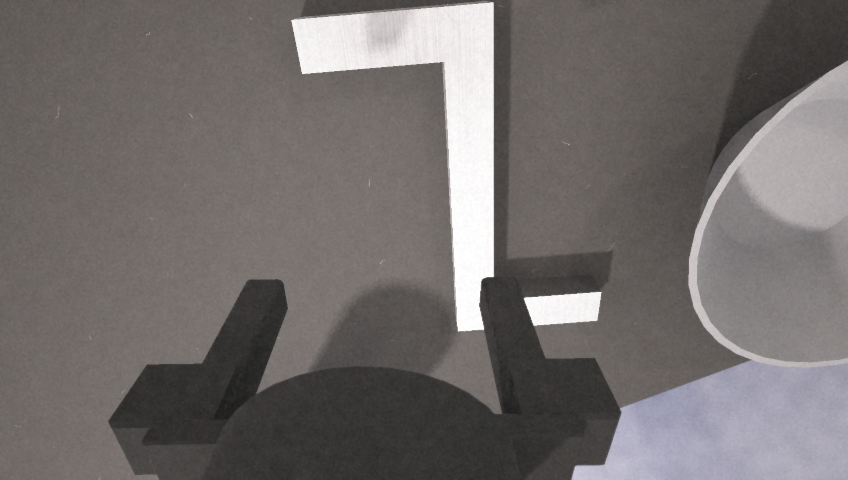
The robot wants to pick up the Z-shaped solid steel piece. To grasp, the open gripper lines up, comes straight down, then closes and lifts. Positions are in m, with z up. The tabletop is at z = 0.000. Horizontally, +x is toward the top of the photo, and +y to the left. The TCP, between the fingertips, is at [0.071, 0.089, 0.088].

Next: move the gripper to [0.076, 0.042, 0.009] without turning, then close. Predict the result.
It's held firmly, and lifts cleanly.

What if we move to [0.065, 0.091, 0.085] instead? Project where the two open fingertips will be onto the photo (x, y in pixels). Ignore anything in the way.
[283, 302] and [469, 300]

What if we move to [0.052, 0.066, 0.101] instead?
[354, 360] and [547, 357]
